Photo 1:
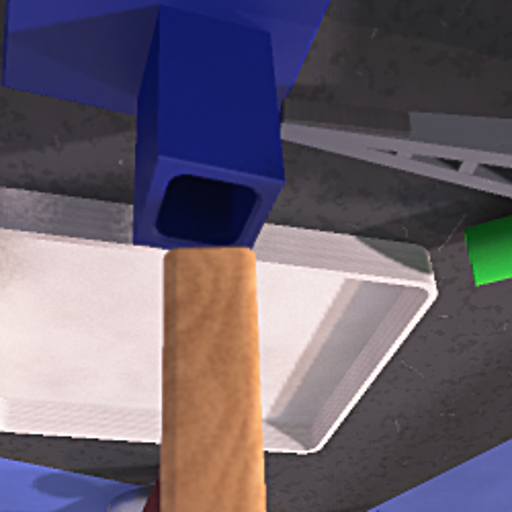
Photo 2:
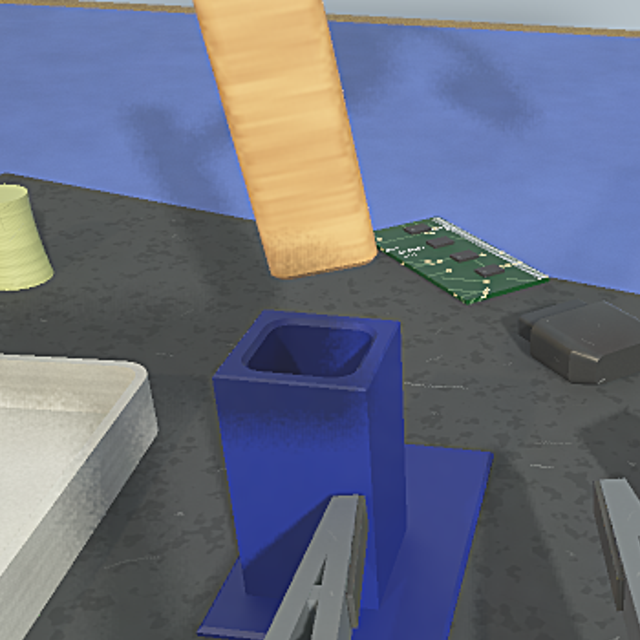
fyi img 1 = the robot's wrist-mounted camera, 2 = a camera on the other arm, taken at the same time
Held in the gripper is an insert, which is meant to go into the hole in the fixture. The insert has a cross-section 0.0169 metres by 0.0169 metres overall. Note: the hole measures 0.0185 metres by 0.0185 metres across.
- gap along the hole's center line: 17 mm
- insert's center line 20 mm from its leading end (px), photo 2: [292, 129]
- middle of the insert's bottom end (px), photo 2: [324, 254]
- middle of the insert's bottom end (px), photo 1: [210, 268]
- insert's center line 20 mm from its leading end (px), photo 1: [211, 365]
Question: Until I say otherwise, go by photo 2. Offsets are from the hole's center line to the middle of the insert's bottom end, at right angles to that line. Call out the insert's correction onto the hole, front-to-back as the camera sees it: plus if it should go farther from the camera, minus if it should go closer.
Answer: +1 mm
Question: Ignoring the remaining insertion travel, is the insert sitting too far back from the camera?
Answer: No.
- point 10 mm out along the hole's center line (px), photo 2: [306, 291]
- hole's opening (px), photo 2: [311, 346]
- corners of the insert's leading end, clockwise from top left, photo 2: [278, 246], [367, 229], [373, 263], [277, 282]
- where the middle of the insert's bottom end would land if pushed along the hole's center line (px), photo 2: [331, 347]
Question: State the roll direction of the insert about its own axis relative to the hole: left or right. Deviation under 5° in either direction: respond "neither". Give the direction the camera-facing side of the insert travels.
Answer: right
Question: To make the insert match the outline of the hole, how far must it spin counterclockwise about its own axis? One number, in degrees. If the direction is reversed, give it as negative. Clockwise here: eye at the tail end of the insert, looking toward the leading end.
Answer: -18
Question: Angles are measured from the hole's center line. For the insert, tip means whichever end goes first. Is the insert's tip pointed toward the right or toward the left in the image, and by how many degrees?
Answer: Toward the right, 9°
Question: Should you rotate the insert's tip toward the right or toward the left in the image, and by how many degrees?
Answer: Toward the left, 9°
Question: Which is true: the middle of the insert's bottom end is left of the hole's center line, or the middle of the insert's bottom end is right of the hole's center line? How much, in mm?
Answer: 3 mm right
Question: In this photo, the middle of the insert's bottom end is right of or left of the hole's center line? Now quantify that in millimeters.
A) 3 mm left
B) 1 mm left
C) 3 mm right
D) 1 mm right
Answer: C
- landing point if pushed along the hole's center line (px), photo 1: [208, 203]
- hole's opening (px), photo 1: [205, 215]
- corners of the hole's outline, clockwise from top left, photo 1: [171, 173], [262, 192], [234, 252], [151, 237]
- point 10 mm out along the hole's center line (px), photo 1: [206, 253]
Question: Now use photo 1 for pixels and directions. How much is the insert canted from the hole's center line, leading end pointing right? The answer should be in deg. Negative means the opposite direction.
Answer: +1
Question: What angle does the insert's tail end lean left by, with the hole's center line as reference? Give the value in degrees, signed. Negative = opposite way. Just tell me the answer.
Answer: +1
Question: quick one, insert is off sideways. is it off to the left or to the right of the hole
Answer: to the right
